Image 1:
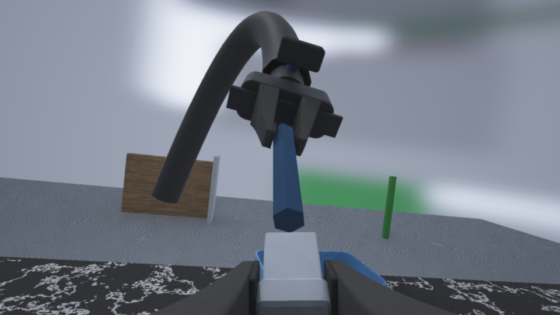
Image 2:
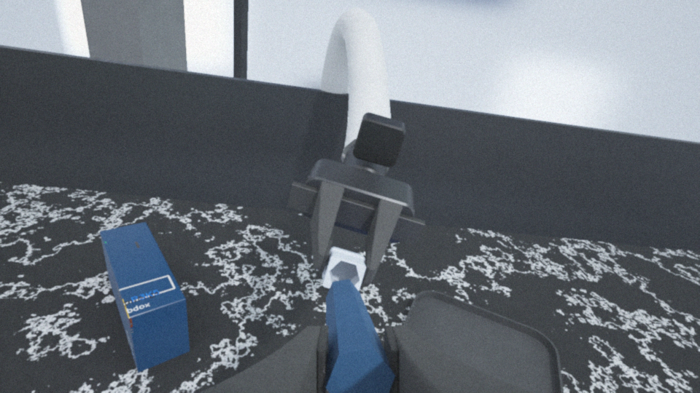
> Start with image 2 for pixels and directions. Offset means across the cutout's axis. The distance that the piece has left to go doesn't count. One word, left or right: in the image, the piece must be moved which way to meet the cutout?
right

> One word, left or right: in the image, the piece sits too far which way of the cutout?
left

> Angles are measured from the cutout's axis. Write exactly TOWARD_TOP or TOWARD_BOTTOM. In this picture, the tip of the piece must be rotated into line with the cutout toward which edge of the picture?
TOWARD_TOP

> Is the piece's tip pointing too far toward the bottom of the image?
Yes

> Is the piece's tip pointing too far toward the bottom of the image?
Yes

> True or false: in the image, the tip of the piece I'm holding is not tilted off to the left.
False

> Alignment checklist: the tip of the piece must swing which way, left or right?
right

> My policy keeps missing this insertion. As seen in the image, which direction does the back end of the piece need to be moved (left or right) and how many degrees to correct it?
Left, 2 degrees

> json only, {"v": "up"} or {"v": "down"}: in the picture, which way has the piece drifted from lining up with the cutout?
{"v": "down"}

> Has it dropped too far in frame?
Yes
